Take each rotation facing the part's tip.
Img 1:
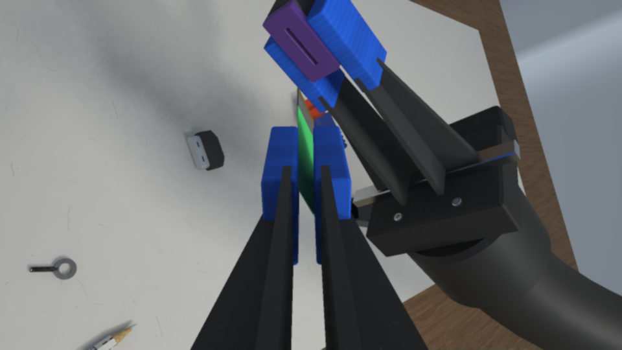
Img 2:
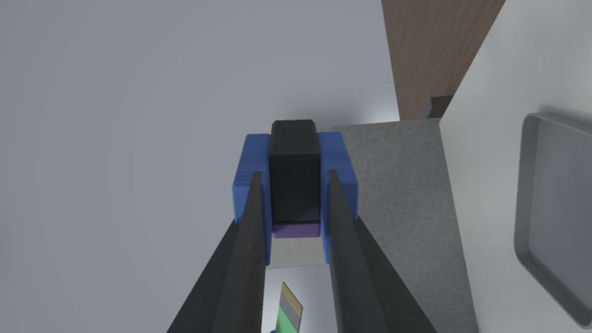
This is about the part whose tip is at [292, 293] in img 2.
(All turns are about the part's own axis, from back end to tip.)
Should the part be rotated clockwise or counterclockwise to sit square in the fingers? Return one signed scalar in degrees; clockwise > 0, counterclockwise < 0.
-18

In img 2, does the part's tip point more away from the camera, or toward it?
Toward
